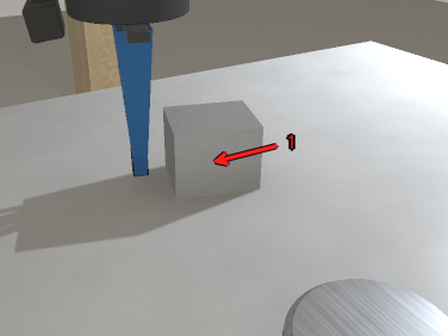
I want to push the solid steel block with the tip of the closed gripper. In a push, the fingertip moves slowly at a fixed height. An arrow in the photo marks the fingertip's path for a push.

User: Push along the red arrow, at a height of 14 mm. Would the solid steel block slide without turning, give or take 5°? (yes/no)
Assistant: yes

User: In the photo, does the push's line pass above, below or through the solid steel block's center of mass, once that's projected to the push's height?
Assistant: Through it

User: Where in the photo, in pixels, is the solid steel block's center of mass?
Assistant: (210, 147)

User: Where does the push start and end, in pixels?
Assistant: From (275, 146) to (216, 161)
